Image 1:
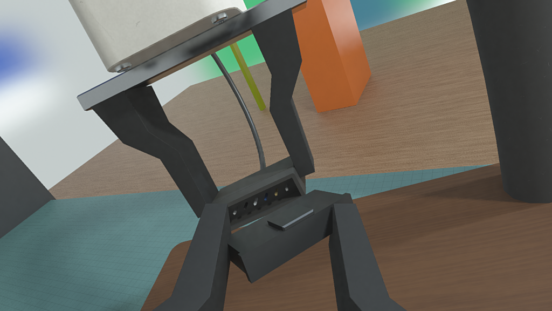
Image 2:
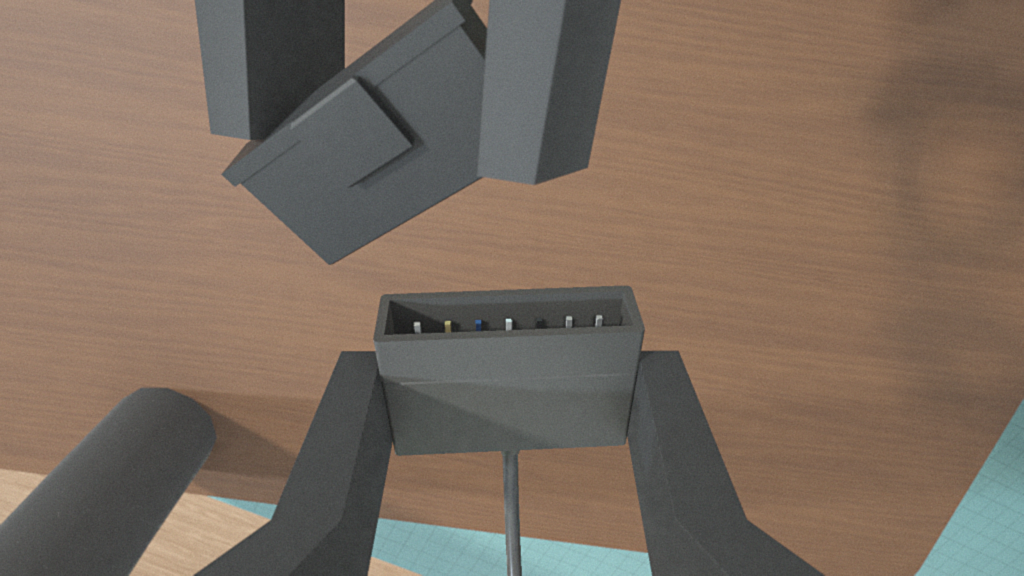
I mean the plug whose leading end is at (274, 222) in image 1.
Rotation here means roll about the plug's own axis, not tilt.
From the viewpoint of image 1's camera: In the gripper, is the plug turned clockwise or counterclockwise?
Counterclockwise
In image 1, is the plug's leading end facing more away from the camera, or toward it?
Away
